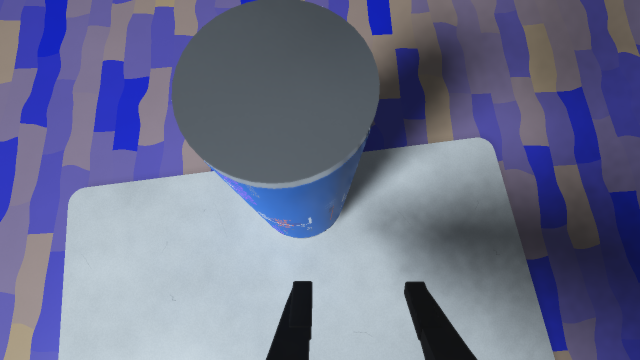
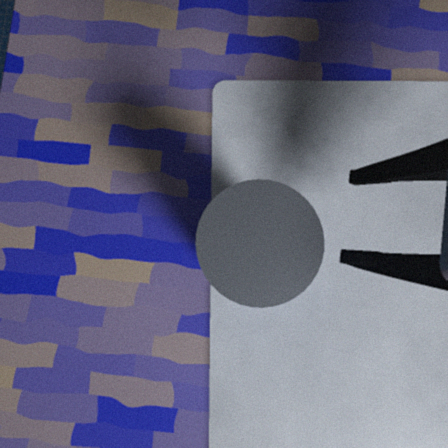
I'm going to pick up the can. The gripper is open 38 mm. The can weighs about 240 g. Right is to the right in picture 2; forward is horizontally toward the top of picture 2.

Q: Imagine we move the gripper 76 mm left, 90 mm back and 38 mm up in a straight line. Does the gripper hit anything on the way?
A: Yes.
